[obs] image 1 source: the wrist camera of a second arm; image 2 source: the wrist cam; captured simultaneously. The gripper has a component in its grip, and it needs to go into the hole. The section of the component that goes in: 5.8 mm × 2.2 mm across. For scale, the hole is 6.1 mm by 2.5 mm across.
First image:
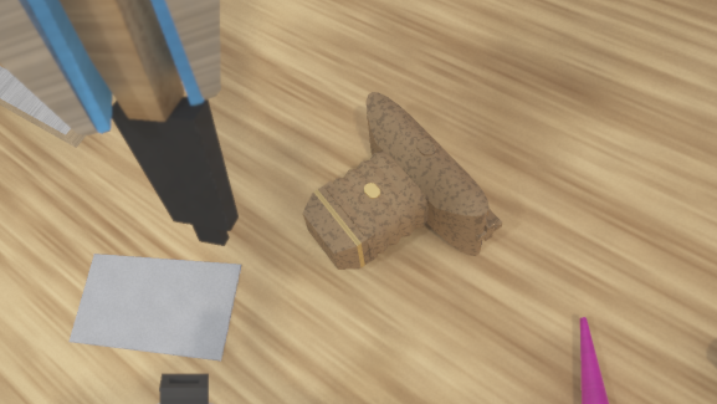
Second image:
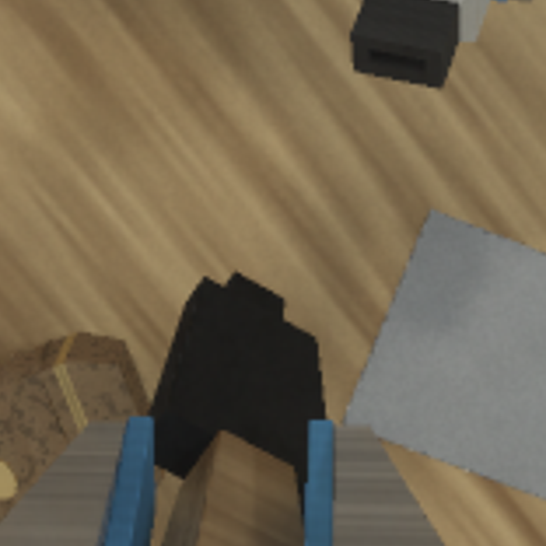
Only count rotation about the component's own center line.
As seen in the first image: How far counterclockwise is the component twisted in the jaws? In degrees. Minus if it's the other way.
-32
